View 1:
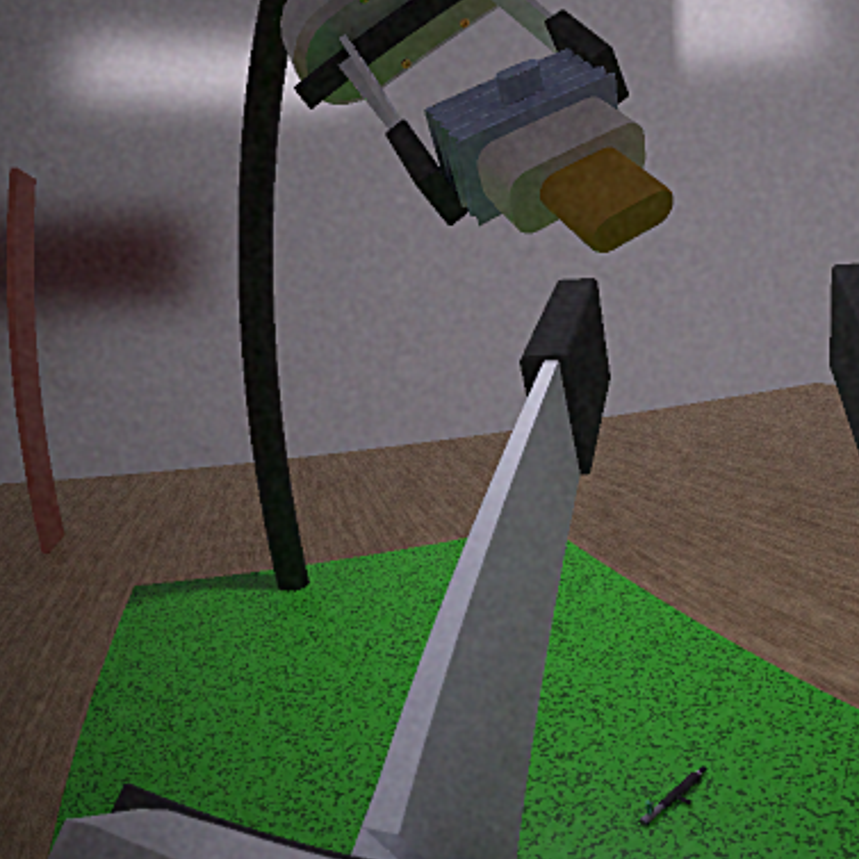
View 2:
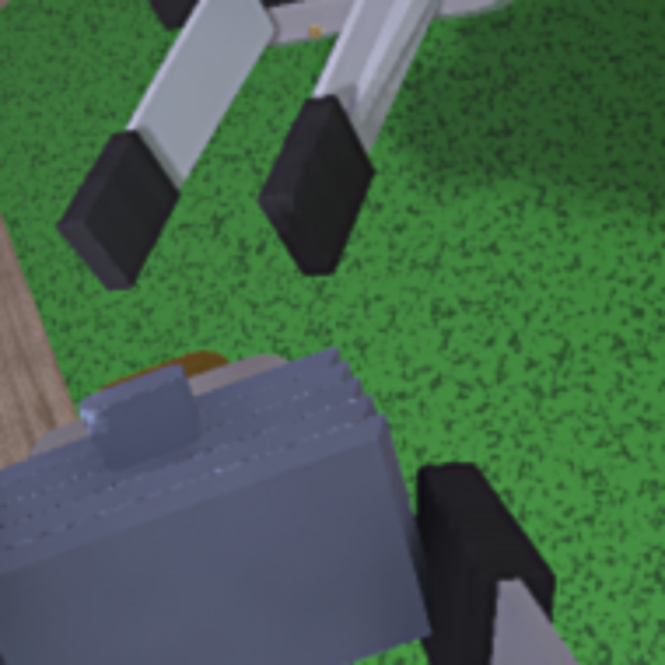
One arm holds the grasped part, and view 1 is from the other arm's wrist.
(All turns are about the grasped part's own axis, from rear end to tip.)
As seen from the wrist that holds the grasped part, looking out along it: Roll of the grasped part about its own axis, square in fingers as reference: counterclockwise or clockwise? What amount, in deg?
counterclockwise, 16°
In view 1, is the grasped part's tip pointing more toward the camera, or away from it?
toward
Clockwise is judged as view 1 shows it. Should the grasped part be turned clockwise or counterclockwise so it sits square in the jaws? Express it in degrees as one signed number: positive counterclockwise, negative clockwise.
16
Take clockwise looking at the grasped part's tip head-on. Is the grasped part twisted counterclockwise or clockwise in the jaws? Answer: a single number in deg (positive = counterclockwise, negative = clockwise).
-16
